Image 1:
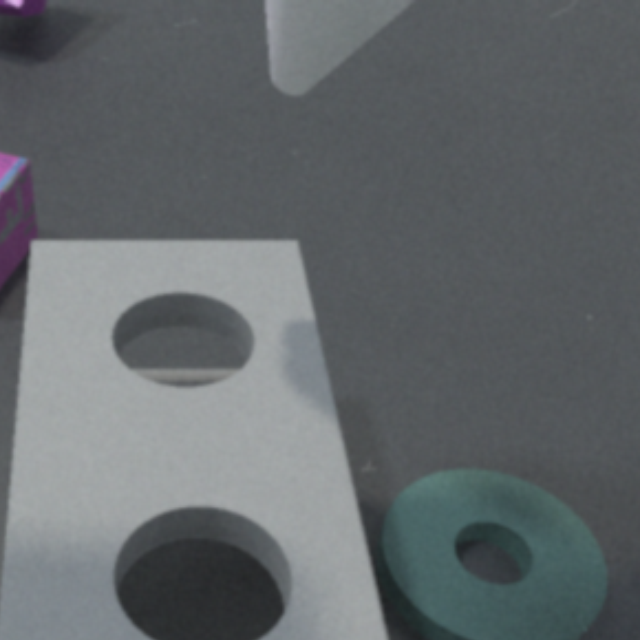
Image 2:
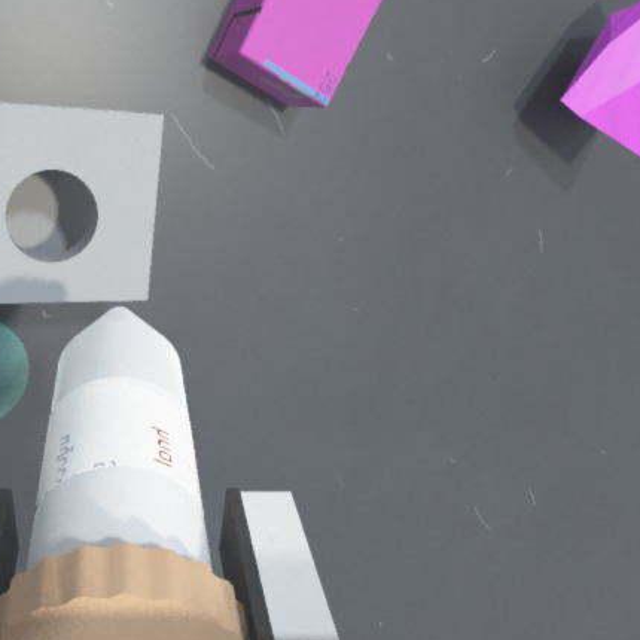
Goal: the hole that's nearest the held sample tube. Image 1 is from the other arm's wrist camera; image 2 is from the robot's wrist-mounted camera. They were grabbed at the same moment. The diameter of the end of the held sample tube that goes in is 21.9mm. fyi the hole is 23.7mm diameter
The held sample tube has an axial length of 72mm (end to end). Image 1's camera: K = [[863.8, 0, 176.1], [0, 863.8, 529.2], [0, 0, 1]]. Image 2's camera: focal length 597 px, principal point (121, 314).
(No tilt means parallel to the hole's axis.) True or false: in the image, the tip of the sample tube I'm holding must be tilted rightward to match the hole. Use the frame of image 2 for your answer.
False

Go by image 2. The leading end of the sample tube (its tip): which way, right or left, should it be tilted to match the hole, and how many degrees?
Left, 15°

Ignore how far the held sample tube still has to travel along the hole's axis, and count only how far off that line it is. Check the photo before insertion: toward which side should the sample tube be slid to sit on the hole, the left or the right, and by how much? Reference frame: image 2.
The left, 6.9 mm

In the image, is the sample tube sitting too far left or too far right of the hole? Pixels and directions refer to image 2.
Right

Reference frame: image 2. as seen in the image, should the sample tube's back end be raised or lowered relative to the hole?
it should be raised.

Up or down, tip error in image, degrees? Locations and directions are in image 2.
Up 10°

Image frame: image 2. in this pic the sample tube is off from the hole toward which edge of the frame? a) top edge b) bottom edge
b
